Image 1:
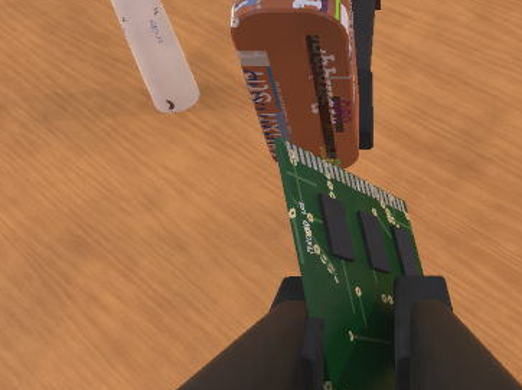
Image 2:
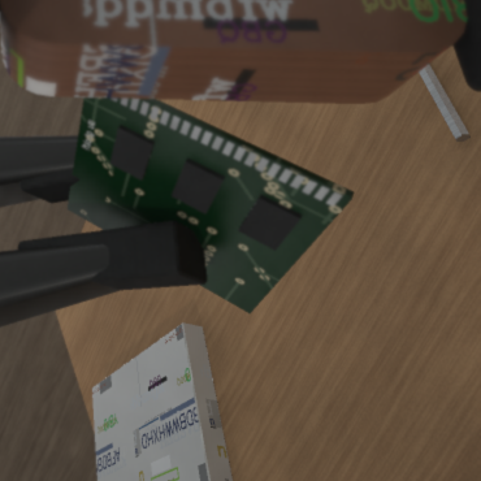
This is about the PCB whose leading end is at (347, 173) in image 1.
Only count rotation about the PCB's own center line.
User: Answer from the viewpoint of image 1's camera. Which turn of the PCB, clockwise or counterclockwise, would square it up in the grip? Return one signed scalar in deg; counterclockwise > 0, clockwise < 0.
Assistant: -31.3
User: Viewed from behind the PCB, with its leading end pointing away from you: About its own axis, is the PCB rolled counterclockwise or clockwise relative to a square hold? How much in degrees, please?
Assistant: Counterclockwise, 31.3 deg
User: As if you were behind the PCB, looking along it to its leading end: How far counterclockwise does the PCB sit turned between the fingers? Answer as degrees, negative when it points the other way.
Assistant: +31.3
